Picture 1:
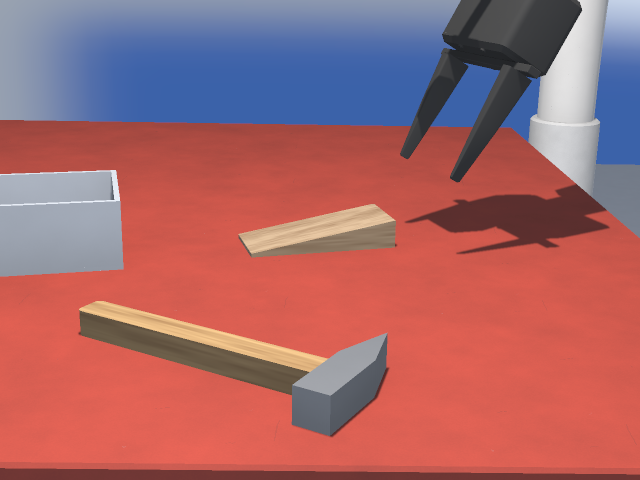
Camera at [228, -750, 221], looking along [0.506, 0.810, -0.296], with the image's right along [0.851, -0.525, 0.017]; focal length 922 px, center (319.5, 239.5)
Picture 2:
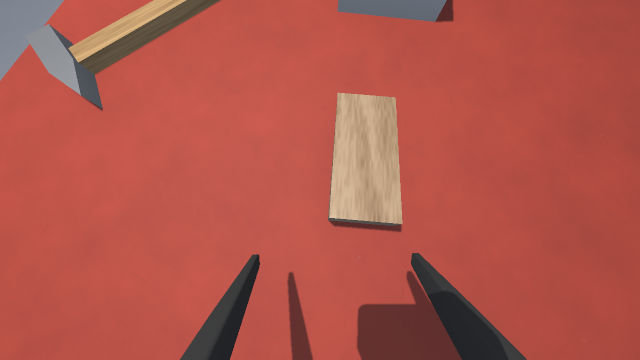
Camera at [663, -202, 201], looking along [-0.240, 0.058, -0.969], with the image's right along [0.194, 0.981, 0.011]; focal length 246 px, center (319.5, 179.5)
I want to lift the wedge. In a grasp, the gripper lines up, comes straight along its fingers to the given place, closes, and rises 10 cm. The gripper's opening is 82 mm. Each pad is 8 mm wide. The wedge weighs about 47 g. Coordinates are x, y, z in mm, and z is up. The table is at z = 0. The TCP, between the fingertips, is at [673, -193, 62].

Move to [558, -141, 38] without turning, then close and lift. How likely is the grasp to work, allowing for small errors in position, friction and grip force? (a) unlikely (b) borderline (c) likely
a

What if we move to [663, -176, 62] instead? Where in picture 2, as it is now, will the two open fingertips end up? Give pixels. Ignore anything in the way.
[289, 234] and [436, 233]
